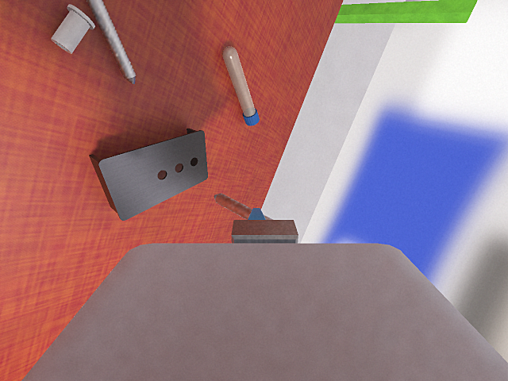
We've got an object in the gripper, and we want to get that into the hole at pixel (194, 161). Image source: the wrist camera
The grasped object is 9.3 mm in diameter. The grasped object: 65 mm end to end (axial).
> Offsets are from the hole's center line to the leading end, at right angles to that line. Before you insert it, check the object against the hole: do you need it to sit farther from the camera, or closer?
Farther
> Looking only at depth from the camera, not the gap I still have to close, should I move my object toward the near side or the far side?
Toward the far side.
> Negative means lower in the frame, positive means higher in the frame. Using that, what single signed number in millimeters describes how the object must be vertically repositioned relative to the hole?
+19.7 mm
